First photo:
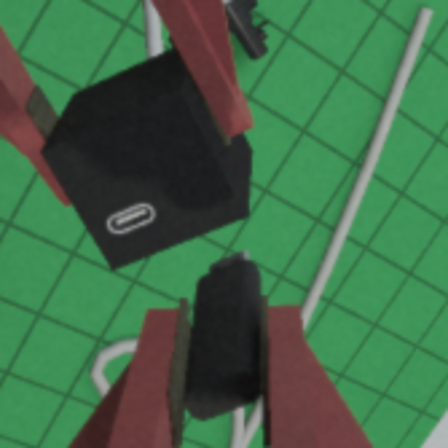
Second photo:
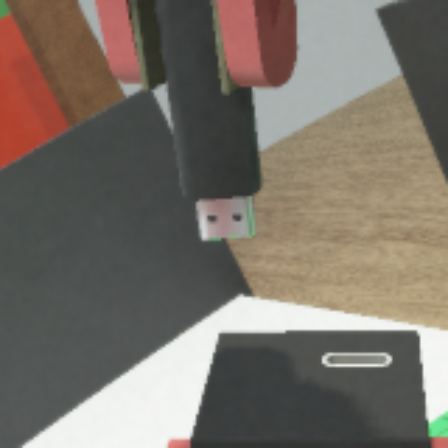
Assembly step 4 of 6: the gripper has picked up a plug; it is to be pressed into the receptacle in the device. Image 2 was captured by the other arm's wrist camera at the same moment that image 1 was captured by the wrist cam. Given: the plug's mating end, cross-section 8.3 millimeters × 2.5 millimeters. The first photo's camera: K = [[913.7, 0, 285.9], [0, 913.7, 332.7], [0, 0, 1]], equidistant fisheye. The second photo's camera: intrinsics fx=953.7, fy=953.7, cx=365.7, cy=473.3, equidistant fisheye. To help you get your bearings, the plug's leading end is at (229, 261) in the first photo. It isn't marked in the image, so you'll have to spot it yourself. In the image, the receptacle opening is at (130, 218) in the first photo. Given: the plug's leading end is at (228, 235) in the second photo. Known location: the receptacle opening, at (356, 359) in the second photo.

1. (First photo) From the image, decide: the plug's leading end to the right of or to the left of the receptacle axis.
right
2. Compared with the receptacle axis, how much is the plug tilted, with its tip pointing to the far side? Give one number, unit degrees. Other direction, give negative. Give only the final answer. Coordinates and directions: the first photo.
5
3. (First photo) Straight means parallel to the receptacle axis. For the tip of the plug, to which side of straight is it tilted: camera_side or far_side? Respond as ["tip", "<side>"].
["tip", "far_side"]
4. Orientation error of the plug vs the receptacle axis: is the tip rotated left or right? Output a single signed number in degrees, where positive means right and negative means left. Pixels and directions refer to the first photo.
0
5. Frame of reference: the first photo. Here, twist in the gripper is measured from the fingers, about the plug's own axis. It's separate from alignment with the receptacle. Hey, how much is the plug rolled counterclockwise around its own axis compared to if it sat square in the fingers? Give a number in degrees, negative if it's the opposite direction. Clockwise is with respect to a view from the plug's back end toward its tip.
23
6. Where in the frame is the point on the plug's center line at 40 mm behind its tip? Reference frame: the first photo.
(222, 386)
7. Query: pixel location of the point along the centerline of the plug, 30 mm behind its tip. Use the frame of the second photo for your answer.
(203, 36)
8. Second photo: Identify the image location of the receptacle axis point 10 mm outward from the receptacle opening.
(356, 297)
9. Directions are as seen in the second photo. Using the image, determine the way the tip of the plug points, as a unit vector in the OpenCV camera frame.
[0.05, 0.76, 0.64]
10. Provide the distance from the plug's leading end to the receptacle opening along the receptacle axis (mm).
16.3 mm
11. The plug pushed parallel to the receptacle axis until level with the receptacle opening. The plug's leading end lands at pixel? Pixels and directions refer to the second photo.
(236, 333)
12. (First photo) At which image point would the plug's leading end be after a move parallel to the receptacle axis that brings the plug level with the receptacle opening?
(233, 219)
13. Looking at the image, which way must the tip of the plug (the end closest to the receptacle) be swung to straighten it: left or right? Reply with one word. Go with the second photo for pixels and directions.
left
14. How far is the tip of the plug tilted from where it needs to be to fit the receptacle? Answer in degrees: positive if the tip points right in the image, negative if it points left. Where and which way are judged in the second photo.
+3°
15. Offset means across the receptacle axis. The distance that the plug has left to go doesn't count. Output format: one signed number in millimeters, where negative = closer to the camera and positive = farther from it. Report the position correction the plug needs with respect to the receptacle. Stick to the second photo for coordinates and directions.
-10.0
